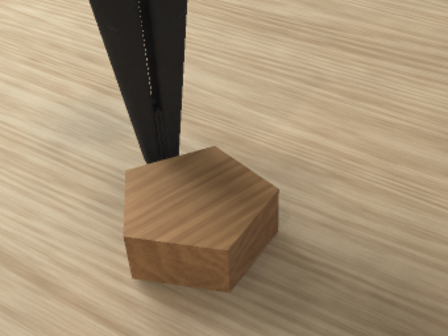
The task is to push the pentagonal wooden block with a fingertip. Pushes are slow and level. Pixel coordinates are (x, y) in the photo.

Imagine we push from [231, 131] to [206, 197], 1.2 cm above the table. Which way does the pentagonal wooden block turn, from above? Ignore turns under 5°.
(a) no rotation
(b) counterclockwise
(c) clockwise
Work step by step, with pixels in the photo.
In the photo, it goes mostly down.
The center of mass is at [196, 217].
The push's line passes through the center of mass.
Pushing down, through the center of mass, slides it with almost no turn.
Answer: a
